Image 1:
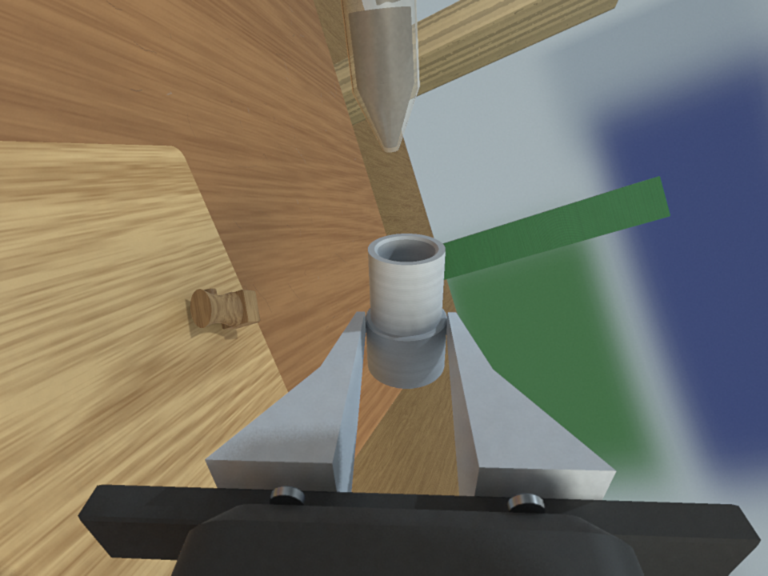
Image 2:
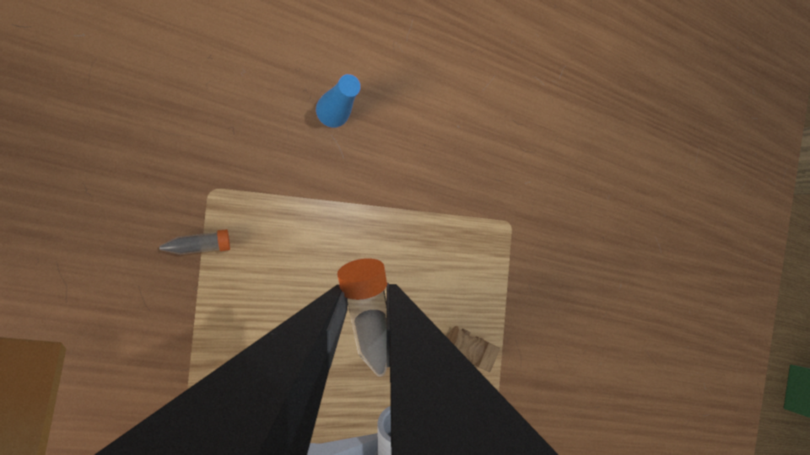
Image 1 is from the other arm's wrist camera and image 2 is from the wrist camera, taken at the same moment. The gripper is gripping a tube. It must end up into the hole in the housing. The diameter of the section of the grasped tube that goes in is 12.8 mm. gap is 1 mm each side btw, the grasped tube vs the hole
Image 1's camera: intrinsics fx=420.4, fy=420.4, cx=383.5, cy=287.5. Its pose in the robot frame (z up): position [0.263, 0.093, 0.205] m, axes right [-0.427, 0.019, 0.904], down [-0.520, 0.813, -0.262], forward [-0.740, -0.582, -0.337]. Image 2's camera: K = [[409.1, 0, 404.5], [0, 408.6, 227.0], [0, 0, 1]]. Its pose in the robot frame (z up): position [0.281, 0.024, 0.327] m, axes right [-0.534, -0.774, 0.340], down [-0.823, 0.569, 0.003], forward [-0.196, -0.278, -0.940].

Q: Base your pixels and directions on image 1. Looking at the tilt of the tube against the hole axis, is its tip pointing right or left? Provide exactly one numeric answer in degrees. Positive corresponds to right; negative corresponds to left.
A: 4
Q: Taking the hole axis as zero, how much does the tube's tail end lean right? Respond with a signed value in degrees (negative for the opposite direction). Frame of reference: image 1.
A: -4
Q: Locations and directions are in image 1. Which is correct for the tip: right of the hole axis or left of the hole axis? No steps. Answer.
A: left
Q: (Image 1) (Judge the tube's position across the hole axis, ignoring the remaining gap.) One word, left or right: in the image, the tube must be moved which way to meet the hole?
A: right
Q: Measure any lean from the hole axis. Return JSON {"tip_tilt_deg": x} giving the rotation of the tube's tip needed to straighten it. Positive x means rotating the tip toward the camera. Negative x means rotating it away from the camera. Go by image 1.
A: {"tip_tilt_deg": 7}
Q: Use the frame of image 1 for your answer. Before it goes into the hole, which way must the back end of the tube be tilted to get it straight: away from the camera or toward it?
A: The back end must be tilted 7° away from the camera.
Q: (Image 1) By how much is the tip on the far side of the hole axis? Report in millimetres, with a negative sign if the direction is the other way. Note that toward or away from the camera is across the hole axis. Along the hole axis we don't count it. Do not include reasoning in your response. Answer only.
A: -8
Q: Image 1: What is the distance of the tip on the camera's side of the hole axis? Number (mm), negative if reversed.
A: 8
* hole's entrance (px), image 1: (406, 248)
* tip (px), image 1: (390, 149)
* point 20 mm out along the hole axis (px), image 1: (406, 167)
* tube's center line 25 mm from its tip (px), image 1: (378, 4)
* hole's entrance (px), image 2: (402, 422)
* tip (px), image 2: (380, 373)
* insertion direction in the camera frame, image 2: [-0.02, 0.92, 0.39]
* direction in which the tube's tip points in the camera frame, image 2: [0.12, 0.91, 0.39]
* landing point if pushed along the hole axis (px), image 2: (381, 424)
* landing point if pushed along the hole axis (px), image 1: (392, 261)
